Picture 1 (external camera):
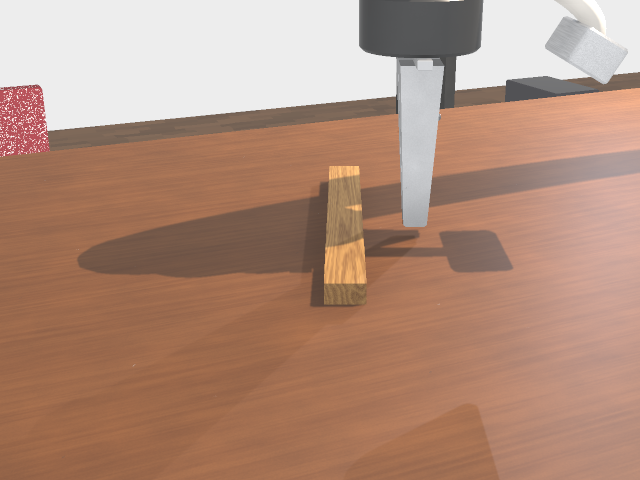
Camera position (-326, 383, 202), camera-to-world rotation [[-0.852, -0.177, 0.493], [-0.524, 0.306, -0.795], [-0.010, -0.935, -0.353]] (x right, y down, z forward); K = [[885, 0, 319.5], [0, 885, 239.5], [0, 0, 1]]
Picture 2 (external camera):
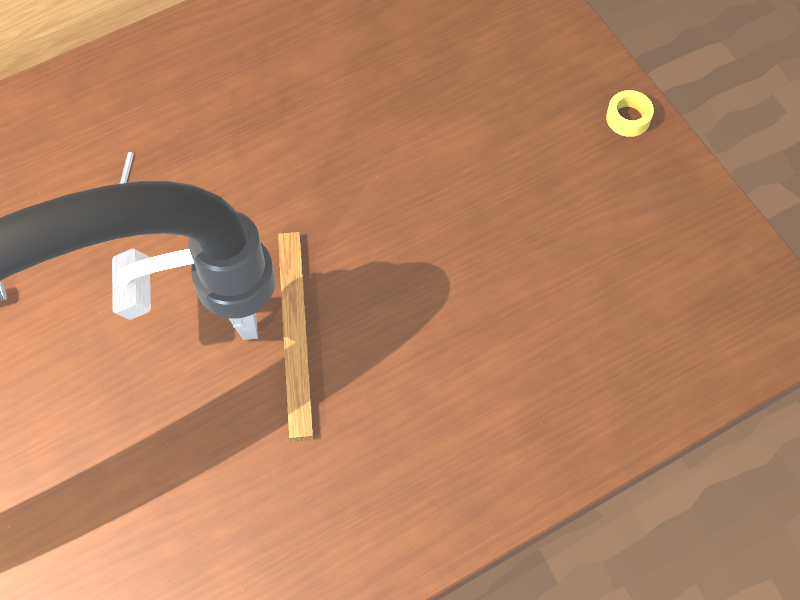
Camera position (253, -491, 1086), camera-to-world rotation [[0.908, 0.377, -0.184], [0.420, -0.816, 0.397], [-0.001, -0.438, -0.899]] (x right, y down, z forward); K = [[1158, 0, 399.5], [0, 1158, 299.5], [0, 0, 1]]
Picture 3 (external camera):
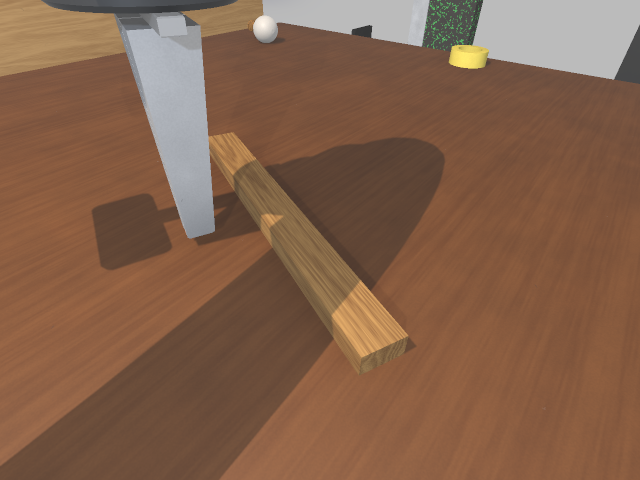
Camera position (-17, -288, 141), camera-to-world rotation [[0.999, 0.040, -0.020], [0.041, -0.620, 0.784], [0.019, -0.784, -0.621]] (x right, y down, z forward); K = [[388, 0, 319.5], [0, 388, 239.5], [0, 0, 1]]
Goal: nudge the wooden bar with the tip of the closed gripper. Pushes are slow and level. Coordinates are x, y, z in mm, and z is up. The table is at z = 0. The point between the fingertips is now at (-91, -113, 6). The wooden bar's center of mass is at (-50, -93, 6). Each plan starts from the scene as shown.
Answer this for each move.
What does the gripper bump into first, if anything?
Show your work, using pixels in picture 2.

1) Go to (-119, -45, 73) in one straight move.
Path of the gripper's tip: (250, 333) to (249, 239)
Height above the table: 6 mm to 73 mm
Nothing is in the way.
Answer: Nothing

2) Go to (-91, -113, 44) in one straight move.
Path of the gripper's tip: (250, 333) to (245, 318)
Height above the table: 6 mm to 44 mm
Nothing is in the way.
Answer: Nothing

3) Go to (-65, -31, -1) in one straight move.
Path of the gripper's tip: (250, 333) to (309, 281)
Height above the table: 6 mm to -1 mm
After 36 mm, a finger hits the wooden bar at (281, 302).
Answer: The wooden bar

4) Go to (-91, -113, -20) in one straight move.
Path of the gripper's tip: (250, 333) to (253, 344)
Height above the table: 6 mm to -20 mm
After 7 mm, a finger hits the table at (243, 336).
Answer: The table

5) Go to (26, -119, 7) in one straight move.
Path of the gripper's tip: (250, 333) to (350, 383)
Height above the table: 6 mm to 7 mm
After 31 mm, a finger hits the wooden bar at (283, 340).
Answer: The wooden bar
